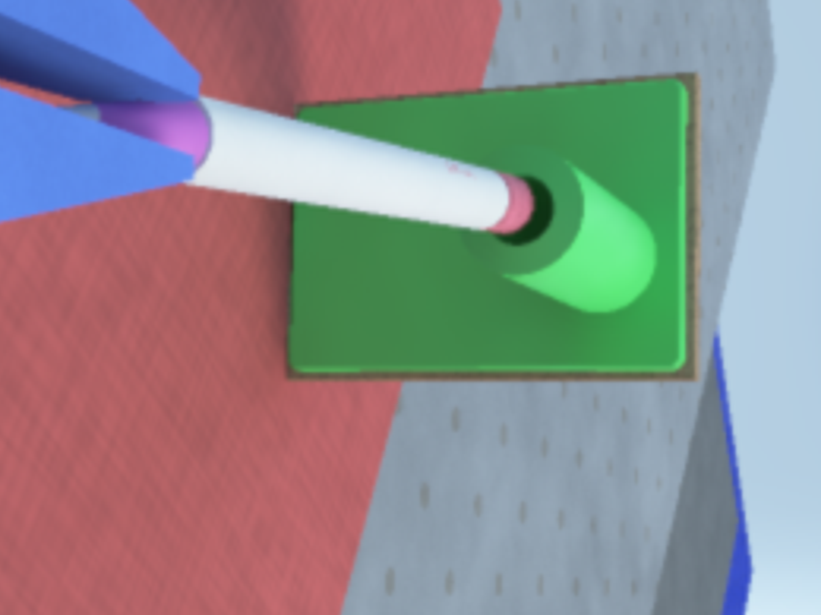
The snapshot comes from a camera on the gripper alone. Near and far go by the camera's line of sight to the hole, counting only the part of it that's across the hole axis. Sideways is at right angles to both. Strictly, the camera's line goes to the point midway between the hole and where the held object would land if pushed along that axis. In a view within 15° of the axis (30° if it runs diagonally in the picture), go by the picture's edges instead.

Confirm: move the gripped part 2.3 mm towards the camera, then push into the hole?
Not yet. Swing the gripped part's tail end 6° up in the image, pivoting on its leading end. Then make that move, and push it straight in.
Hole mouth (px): [519, 209]
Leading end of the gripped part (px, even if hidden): [506, 204]
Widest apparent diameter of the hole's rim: 73 px
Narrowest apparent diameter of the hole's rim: 68 px
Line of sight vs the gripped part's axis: 20°
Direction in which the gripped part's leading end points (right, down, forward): [0.44, 0.00, 0.90]
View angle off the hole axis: 20°
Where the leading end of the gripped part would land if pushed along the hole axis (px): [507, 204]
